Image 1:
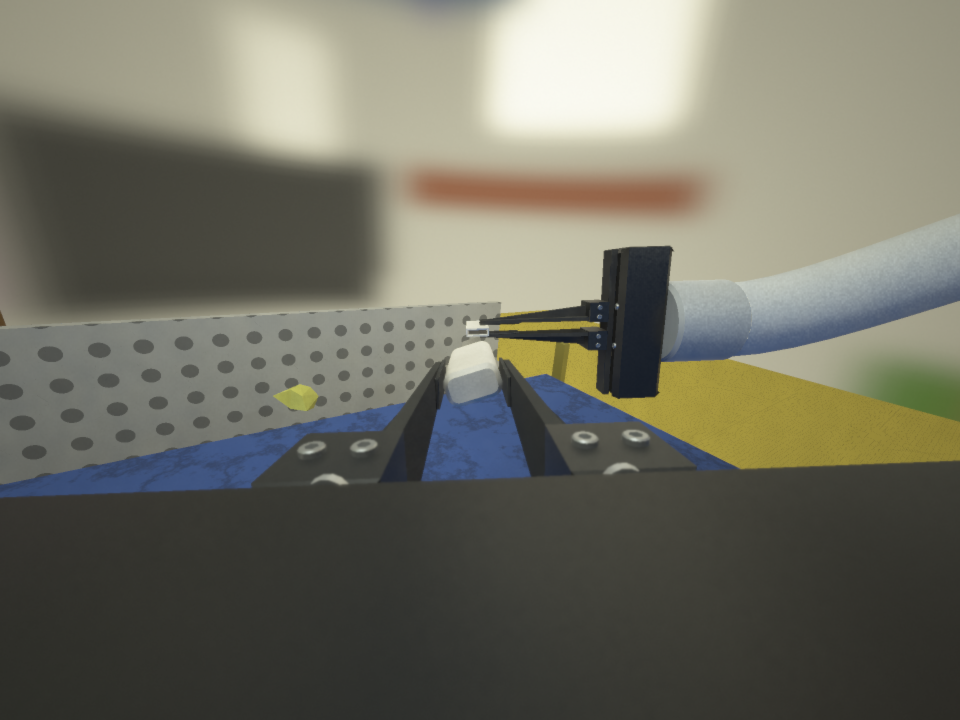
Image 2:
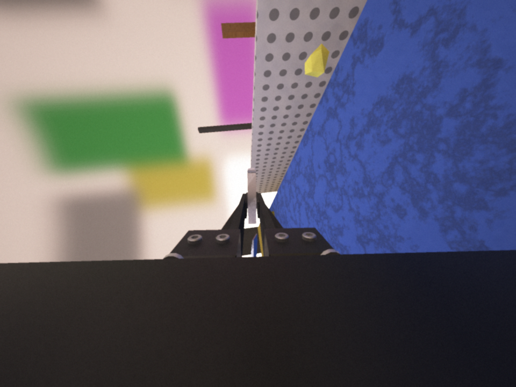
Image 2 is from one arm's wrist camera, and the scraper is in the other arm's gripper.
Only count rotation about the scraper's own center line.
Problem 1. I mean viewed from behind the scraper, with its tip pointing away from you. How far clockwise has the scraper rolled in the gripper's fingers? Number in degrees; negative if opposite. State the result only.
-16
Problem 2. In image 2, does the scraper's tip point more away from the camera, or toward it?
toward
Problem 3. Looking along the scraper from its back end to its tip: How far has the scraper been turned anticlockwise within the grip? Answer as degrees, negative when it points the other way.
16
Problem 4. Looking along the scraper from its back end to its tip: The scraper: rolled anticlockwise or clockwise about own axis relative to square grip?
anticlockwise
